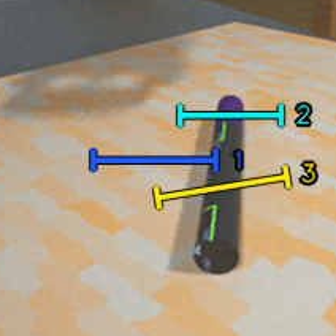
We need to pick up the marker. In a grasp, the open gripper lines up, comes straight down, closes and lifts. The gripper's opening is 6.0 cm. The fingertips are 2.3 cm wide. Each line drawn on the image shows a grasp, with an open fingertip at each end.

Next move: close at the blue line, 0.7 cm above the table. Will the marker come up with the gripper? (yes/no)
no
